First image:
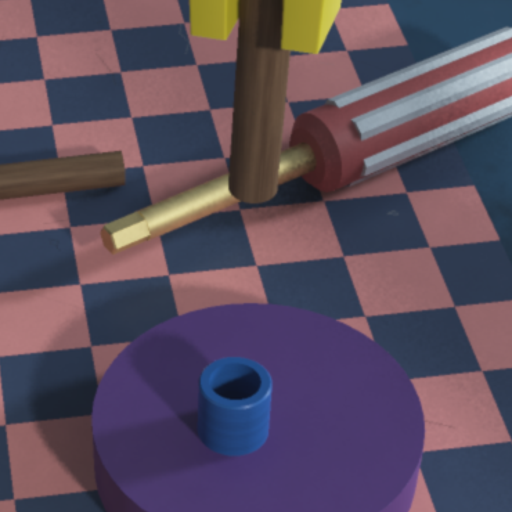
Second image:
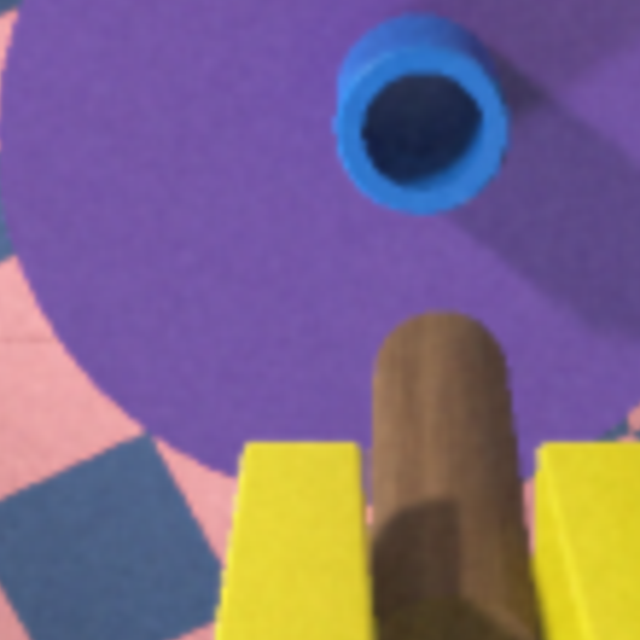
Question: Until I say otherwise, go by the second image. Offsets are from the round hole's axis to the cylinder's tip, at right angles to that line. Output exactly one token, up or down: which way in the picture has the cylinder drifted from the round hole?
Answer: down

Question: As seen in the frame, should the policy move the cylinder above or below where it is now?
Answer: Above
